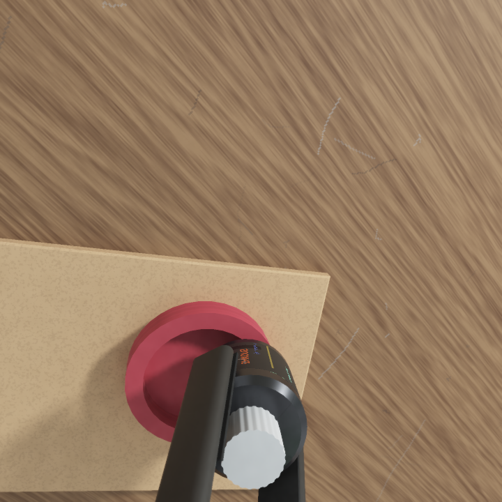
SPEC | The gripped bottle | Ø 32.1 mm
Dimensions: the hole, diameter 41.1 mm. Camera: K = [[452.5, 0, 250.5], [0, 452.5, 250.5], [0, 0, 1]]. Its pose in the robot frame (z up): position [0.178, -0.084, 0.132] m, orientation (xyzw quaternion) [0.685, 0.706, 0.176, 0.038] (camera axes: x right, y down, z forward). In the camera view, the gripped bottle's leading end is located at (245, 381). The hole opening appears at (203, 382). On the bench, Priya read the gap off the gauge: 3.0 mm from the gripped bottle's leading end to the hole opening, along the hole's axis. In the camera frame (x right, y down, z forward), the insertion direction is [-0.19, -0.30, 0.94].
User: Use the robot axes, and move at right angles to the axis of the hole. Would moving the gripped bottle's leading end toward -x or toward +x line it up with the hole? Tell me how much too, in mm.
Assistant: +x, 1 mm
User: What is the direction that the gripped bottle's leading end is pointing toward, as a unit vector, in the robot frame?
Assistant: [0.16, 0.14, -0.98]
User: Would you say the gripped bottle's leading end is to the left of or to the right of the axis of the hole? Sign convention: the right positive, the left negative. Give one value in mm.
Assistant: 14
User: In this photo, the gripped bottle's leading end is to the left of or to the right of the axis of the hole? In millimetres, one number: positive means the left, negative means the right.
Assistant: -14
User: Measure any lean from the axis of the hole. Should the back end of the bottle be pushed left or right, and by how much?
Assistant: Right, 5°
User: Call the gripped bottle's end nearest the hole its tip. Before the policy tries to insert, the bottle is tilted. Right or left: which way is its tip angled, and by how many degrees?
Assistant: Right, 5 degrees
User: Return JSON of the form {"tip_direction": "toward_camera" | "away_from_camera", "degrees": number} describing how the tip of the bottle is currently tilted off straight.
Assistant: {"tip_direction": "away_from_camera", "degrees": 11}
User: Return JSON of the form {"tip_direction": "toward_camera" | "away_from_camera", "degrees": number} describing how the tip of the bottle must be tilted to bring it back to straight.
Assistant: {"tip_direction": "toward_camera", "degrees": 11}
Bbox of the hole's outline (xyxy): [142, 329, 261, 431]
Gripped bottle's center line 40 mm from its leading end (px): (252, 447)
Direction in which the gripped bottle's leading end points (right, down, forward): [-0.06, -0.14, 0.99]
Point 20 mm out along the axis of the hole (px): (209, 419)
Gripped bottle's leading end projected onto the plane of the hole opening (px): (243, 376)
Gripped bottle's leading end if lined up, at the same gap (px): (204, 387)
